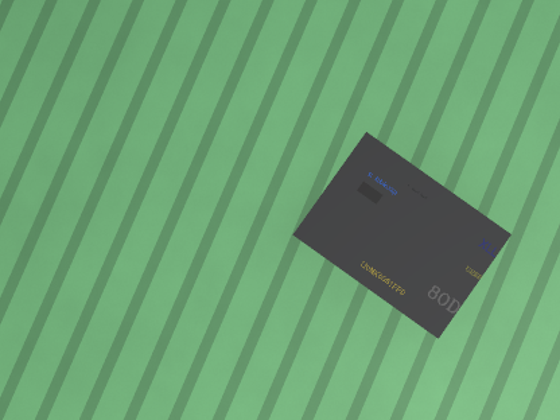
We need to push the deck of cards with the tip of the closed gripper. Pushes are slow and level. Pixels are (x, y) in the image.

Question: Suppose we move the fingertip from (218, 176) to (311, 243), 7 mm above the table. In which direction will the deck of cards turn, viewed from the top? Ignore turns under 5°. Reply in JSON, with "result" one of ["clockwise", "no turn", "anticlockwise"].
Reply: {"result": "anticlockwise"}
